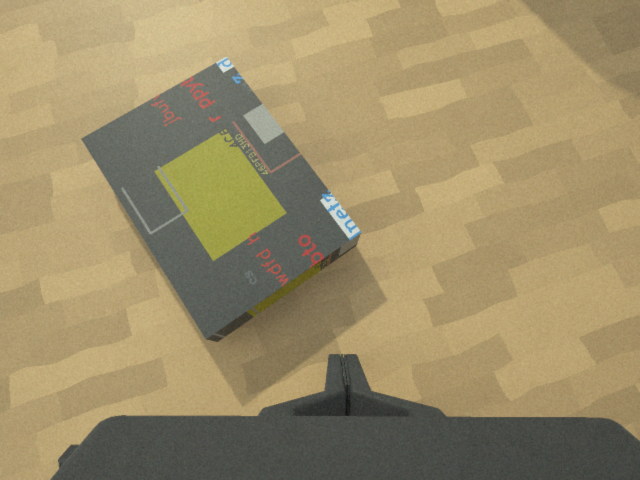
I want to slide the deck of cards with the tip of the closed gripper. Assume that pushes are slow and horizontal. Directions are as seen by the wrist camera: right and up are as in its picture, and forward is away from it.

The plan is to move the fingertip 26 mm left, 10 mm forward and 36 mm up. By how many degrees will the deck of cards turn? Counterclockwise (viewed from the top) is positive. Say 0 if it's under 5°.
0

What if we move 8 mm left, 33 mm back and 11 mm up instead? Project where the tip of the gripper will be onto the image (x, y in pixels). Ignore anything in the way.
(318, 366)

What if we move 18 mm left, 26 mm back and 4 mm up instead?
(285, 385)
